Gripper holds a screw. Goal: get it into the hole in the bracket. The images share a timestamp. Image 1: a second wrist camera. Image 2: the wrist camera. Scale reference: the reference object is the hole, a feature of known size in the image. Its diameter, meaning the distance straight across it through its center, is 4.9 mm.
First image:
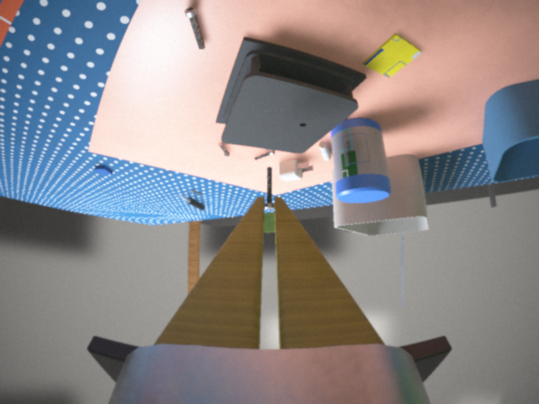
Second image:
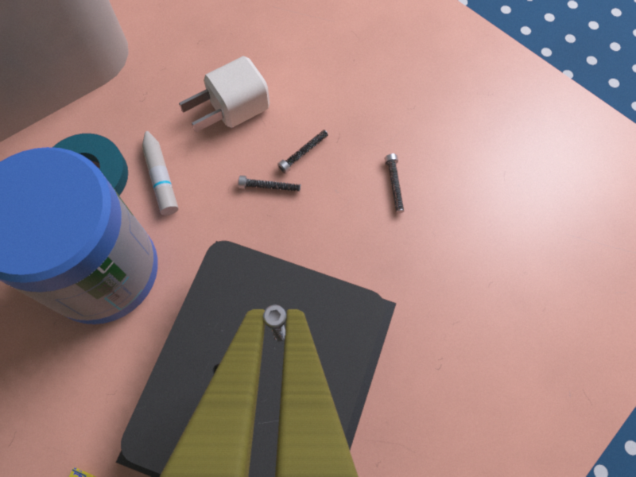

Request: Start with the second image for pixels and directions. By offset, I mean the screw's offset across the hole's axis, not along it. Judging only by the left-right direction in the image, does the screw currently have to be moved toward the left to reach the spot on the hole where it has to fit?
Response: Yes
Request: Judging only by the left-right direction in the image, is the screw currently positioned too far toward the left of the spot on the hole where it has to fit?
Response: No
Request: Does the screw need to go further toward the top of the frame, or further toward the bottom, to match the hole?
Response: Further toward the bottom
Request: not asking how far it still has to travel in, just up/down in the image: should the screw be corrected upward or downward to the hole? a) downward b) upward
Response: a
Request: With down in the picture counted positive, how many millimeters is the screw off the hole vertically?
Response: -7.0 mm
